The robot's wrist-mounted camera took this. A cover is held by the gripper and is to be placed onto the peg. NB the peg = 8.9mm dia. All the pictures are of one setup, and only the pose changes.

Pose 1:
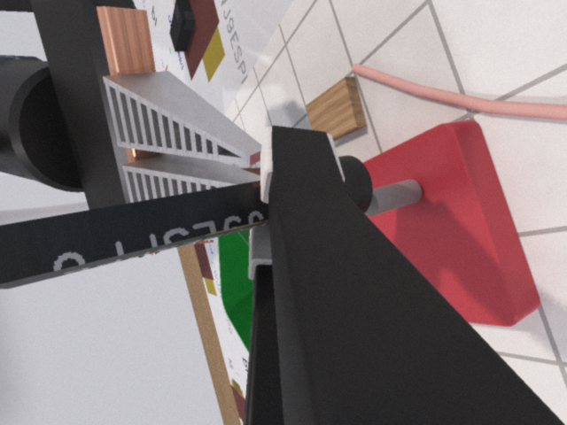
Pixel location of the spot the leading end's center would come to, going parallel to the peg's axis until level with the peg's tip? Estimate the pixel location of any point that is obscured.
[369, 181]

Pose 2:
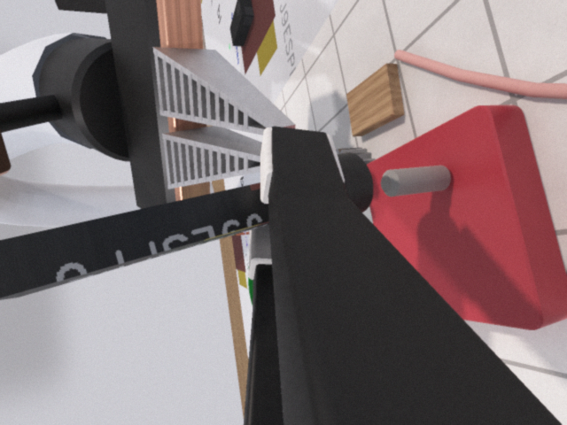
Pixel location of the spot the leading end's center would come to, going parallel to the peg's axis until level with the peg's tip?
[386, 179]

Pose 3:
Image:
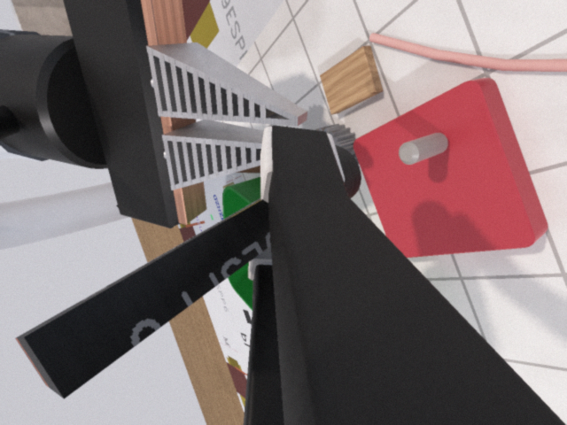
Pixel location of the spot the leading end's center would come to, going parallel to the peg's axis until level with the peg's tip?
[402, 150]

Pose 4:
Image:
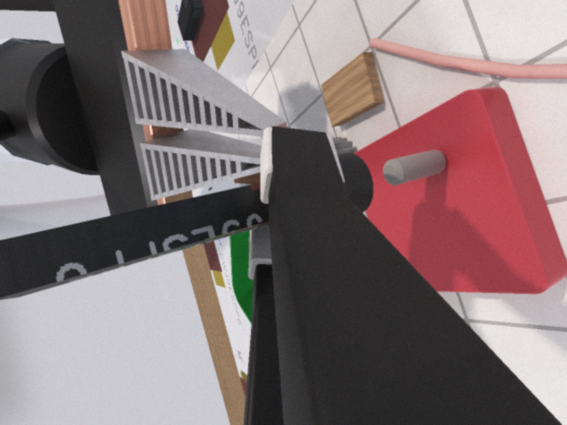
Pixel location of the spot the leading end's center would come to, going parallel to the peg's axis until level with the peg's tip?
[389, 173]

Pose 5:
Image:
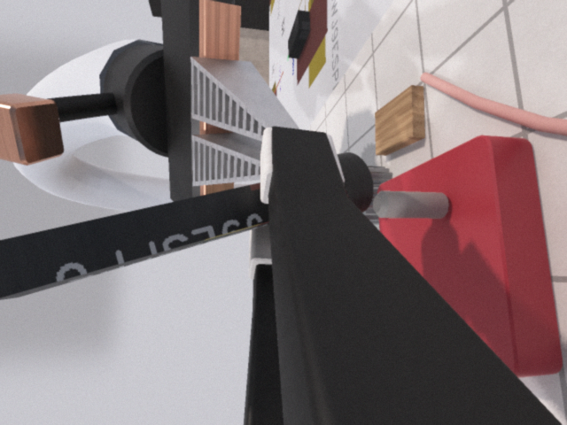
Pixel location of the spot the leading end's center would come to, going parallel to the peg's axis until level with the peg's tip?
[381, 184]

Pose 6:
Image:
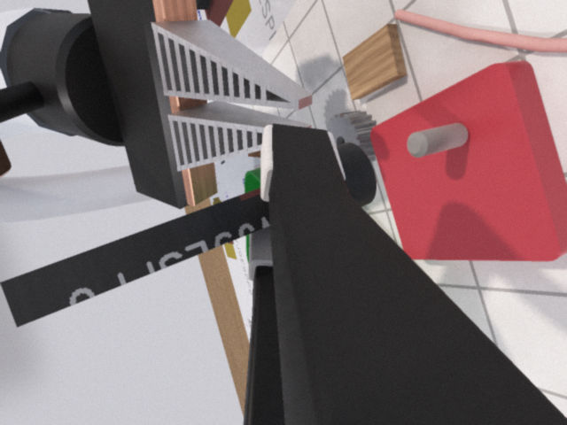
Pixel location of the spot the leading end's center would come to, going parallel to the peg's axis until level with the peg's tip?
[425, 154]

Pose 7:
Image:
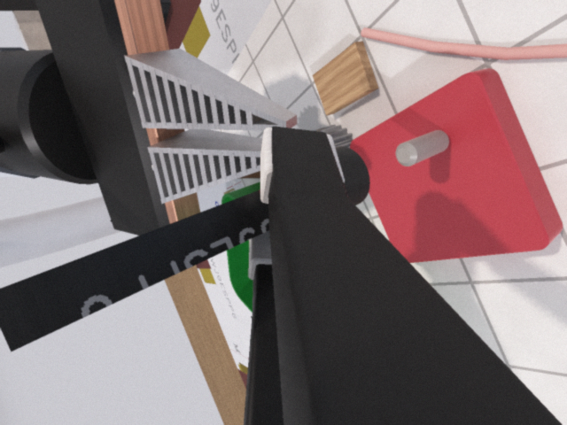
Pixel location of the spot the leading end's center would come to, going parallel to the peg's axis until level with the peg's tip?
[400, 153]

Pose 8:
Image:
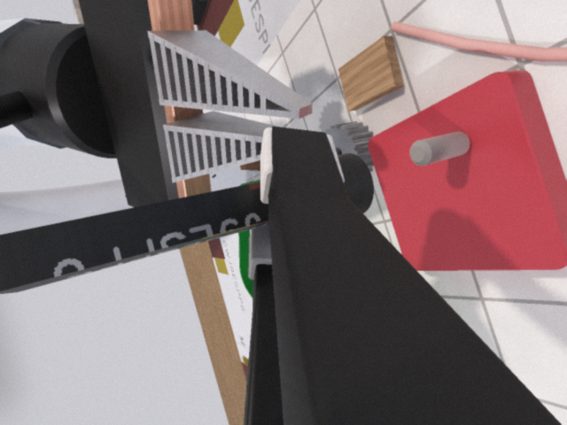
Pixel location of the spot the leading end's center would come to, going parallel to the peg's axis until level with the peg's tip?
[414, 167]
